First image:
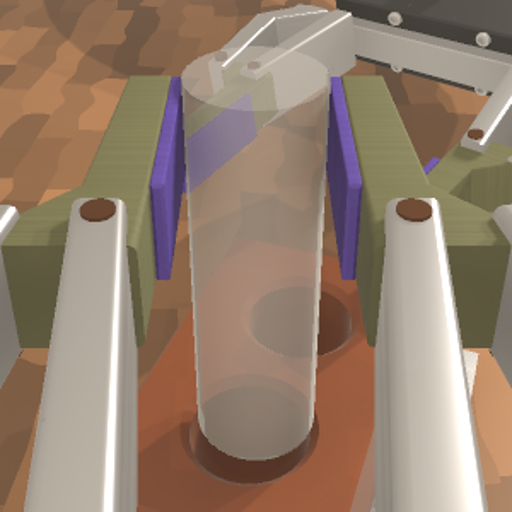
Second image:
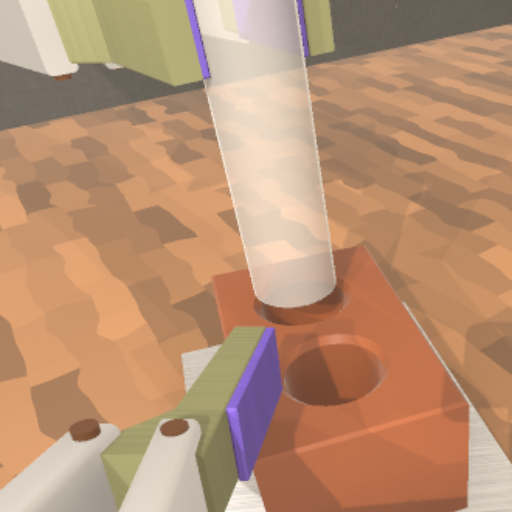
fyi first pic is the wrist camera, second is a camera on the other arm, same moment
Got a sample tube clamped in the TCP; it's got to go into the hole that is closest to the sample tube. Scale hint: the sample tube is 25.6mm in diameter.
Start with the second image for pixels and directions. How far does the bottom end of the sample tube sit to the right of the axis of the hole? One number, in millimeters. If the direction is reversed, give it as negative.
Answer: -1.5

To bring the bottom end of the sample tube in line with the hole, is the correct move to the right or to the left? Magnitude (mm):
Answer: Right, 1.5 mm
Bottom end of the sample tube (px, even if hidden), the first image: (255,415)
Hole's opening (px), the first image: (249,425)
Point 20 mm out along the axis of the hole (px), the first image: (249,360)
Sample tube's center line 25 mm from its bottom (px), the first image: (255,330)
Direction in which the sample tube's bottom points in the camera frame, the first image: [0.00, 0.87, 0.50]
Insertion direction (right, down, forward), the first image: [0.00, 0.87, 0.50]
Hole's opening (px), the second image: (302,297)
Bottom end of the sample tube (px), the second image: (296,287)
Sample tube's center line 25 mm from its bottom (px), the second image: (281,213)
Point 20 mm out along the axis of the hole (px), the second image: (292,240)
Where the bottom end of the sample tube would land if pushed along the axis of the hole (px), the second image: (298,298)
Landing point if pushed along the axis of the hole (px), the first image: (255,427)

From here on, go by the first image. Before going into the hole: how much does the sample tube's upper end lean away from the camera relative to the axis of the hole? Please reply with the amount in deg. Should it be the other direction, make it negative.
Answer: 0

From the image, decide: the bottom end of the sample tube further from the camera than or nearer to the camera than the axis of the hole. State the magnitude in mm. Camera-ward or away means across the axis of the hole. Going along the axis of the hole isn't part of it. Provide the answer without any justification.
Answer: Nearer, 0.5 mm

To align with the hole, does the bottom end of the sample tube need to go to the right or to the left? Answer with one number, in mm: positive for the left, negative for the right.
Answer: +1.4

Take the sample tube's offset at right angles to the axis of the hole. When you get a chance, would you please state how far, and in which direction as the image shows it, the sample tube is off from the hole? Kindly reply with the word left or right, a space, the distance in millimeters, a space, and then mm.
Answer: right 1.4 mm
